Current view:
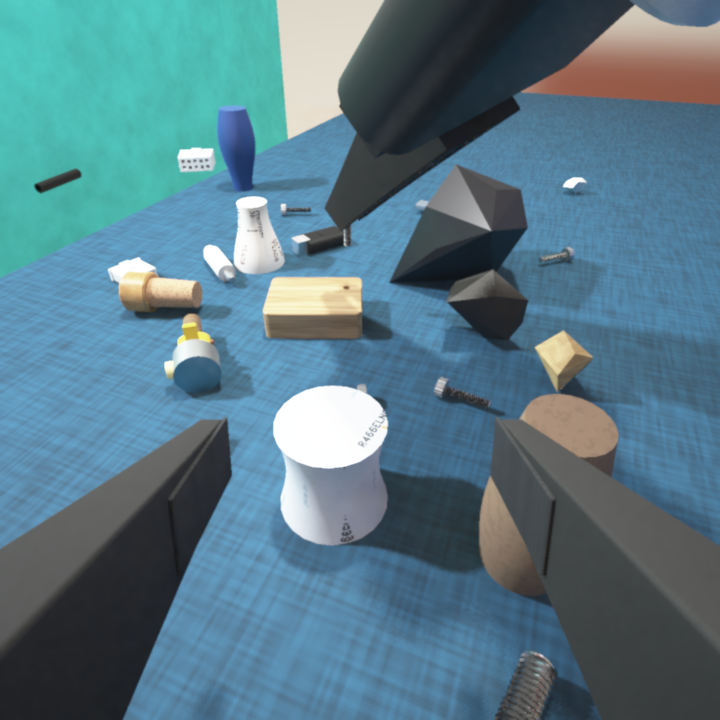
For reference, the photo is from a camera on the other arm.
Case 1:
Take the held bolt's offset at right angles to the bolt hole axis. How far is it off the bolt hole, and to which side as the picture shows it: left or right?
1.0 mm to the right
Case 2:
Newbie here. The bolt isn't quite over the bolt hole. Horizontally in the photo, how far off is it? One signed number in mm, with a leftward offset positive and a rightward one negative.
-1.0 mm
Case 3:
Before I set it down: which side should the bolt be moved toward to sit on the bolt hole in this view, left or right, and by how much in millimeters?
Left, 1.0 millimeters
